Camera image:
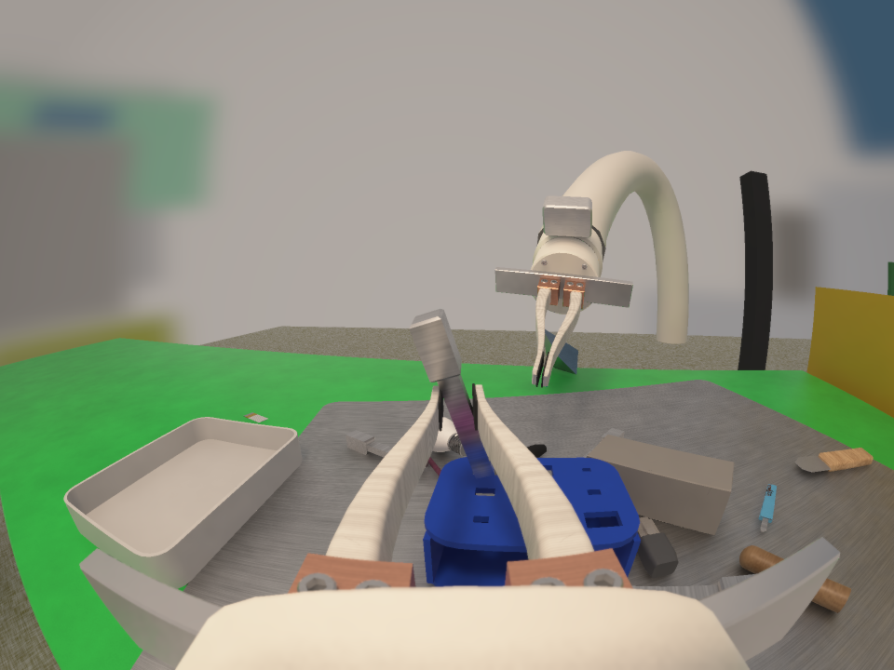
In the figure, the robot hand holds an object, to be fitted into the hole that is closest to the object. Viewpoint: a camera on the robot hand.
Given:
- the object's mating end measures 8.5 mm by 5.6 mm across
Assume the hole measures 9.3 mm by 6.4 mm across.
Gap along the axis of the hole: 13.0 mm
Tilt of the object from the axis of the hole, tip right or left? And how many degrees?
Right, 16°
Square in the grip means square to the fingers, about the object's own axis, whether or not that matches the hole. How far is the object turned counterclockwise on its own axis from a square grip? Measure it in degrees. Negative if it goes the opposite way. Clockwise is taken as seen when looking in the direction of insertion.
-3
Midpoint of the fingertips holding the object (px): [457, 397]
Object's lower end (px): [485, 472]
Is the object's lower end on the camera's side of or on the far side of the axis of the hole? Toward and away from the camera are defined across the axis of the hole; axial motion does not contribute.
Camera's side
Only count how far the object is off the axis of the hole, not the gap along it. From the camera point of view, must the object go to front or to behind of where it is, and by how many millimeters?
To behind, 3.2 mm
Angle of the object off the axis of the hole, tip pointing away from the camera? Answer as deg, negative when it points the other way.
11
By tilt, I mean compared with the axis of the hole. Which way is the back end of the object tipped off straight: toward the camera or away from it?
The back end is tipped toward the camera.
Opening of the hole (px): [485, 491]
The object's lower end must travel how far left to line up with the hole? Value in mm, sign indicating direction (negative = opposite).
-0.3
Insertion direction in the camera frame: [0.03, 0.99, 0.17]
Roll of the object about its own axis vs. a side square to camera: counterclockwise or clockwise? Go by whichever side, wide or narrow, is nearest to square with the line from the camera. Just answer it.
Clockwise
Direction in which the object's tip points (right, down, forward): [0.32, 0.90, 0.30]
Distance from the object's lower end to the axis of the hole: 3.2 mm
